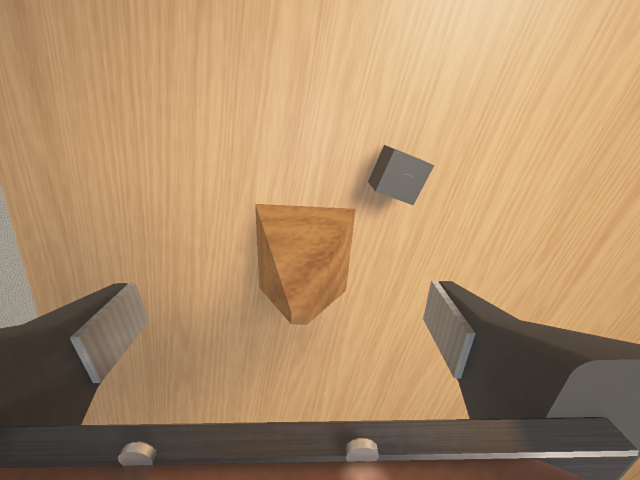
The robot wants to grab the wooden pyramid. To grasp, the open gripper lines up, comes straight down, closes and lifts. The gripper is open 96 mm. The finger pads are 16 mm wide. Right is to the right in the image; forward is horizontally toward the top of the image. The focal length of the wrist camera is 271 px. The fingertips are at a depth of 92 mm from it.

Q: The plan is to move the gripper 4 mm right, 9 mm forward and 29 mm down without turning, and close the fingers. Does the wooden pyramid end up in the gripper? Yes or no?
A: No

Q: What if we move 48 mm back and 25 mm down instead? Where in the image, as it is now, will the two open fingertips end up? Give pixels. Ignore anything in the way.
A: (199, 348) and (391, 346)

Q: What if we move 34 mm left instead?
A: (42, 303) and (328, 301)

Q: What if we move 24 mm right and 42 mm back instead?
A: (231, 385) and (466, 381)

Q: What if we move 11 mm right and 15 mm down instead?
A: (194, 278) and (439, 276)
